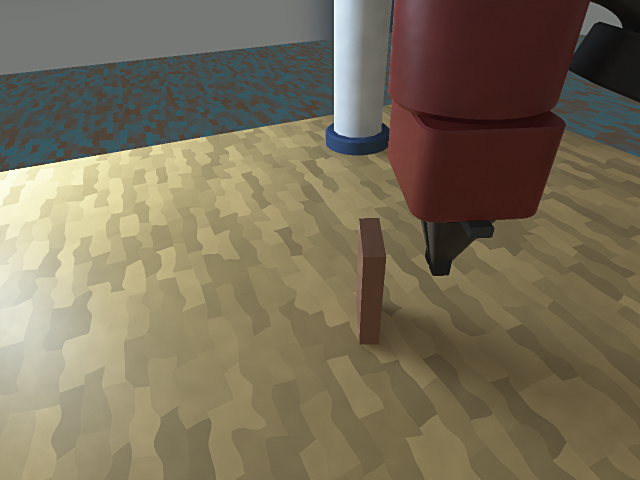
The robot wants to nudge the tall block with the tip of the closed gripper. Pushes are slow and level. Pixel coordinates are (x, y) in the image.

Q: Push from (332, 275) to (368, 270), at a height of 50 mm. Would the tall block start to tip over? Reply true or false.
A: true
